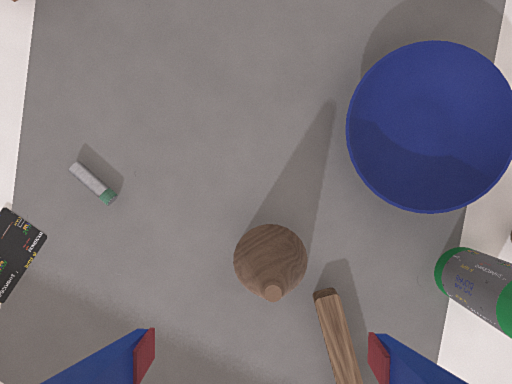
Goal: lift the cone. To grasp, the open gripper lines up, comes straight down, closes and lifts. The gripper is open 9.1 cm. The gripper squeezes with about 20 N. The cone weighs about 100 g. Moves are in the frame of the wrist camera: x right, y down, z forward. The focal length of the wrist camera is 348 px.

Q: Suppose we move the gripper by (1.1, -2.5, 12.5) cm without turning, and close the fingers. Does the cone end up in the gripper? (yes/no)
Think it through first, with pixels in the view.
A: Open fingertips: (214, 242) and (329, 243)
Their height above the table: 7.4 cm
Way in: clear.
Between the pads: nothing. They close 1.3 cm to the side of it.
Answer: no
